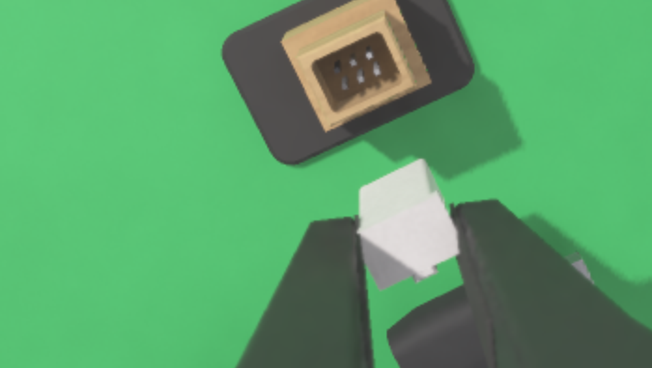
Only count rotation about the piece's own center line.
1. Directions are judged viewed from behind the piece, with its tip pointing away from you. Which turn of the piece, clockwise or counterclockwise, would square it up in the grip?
clockwise
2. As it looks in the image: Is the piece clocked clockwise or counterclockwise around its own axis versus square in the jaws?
counterclockwise
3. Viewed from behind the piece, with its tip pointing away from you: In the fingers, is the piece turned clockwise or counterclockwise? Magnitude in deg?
counterclockwise, 20 degrees
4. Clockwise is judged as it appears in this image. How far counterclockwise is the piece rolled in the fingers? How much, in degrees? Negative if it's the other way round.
20
